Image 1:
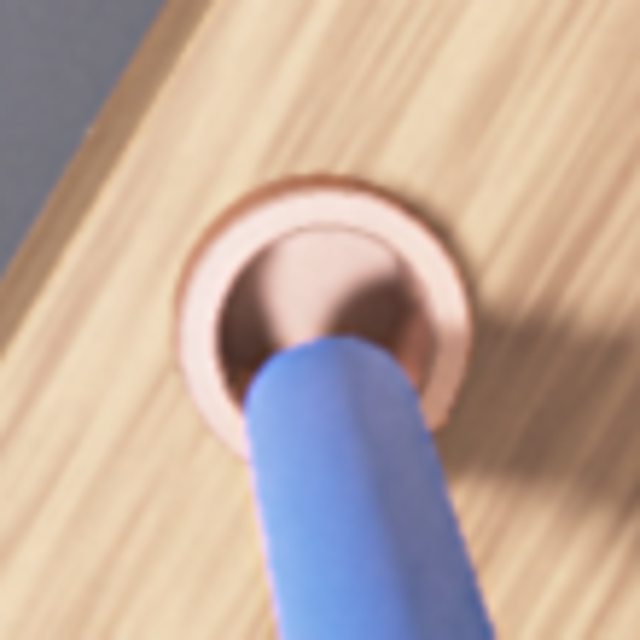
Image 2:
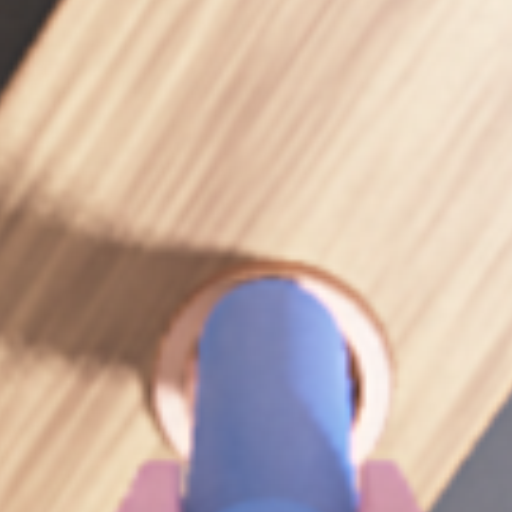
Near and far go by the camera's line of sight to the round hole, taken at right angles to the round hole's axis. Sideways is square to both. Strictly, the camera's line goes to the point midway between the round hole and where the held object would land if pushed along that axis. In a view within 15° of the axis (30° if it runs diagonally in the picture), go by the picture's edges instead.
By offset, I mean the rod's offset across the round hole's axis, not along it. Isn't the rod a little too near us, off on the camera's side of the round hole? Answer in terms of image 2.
Yes

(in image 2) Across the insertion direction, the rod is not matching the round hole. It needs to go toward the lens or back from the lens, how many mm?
Back from the lens, 4.5 mm.

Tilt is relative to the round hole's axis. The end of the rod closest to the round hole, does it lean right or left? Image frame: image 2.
It leans left.

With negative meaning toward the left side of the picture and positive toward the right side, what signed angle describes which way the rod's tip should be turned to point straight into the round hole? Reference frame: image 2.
+4°
